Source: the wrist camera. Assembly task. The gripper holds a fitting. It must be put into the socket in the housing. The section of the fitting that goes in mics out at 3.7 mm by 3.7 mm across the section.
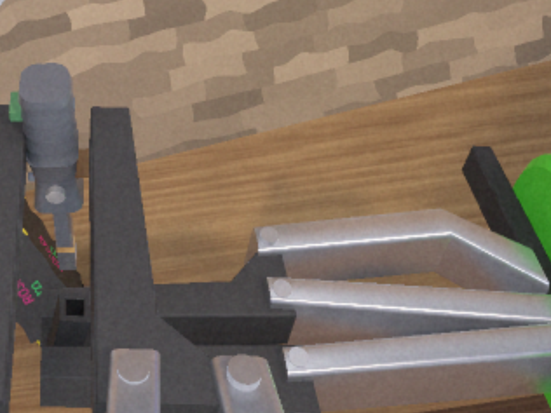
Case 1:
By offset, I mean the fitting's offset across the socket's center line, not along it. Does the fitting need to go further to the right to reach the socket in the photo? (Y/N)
Y
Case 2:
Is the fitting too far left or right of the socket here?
left
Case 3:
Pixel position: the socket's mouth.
[75, 306]
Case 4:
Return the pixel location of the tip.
[68, 266]
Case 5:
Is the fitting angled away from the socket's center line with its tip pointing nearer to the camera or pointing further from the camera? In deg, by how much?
3° further
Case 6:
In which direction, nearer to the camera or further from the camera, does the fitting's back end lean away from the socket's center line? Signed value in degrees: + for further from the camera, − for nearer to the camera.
-3
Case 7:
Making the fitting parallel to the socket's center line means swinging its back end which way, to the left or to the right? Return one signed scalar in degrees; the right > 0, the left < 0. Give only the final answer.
+13
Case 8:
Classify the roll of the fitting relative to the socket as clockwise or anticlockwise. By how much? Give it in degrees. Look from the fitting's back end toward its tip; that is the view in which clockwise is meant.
Unclear from this view: somewhere between 11° clockwise and 17° anticlockwise. A closer look or another angle would help.
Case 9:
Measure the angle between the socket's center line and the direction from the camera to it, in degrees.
32
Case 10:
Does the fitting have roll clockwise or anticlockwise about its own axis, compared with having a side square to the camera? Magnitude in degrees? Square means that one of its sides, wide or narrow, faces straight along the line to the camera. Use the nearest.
Unclear from this view: somewhere between 29° clockwise and 1° clockwise. I'd look again from closer, or from another side.
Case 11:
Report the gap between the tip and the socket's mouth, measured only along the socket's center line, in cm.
1.1
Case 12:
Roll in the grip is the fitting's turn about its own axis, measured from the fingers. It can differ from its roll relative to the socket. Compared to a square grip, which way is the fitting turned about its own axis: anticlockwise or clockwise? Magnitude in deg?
Can't tell exactly from this view: somewhere between 15° clockwise and 13° anticlockwise. A closer look or another angle would help.
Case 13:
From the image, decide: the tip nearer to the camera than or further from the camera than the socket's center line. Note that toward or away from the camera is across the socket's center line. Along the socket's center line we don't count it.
further
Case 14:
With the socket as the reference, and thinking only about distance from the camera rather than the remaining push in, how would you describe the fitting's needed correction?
Closer to the camera
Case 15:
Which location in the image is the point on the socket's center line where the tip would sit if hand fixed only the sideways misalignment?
[82, 279]
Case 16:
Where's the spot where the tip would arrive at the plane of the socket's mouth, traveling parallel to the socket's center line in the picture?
[61, 293]
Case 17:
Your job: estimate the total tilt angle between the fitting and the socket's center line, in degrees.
13
